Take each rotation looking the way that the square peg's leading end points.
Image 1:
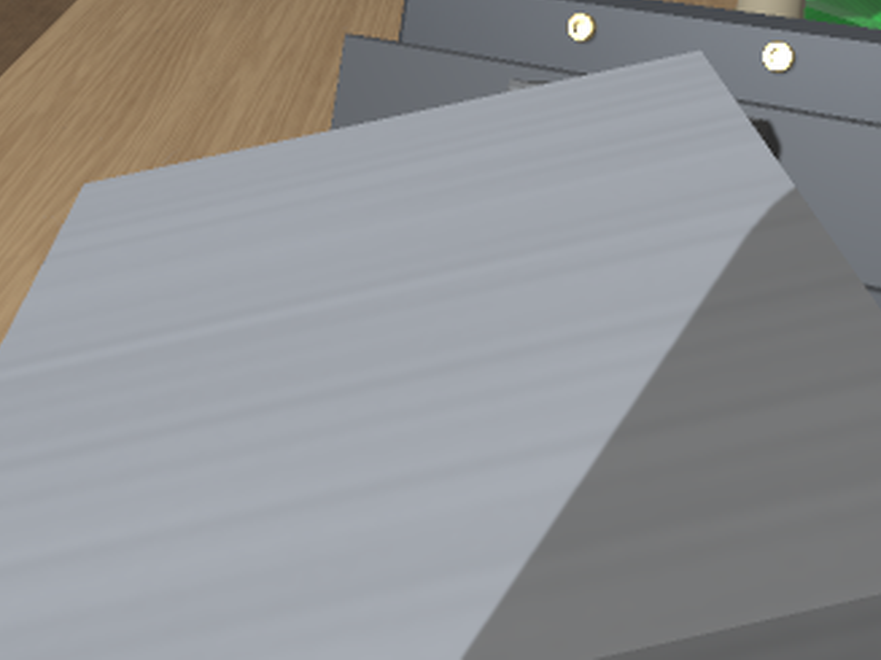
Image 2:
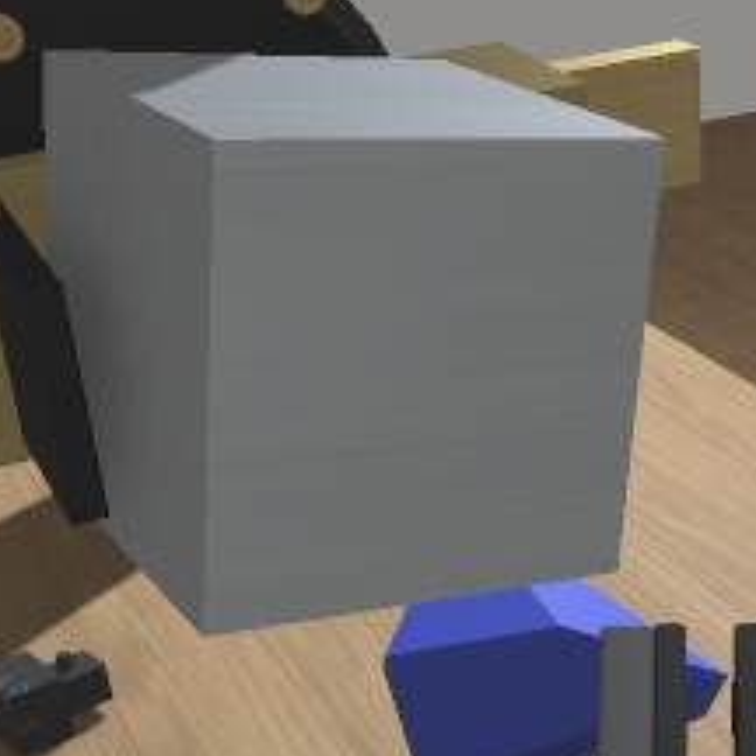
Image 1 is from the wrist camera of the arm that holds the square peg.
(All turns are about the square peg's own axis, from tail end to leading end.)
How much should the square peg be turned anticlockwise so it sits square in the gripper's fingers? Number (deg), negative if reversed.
-11
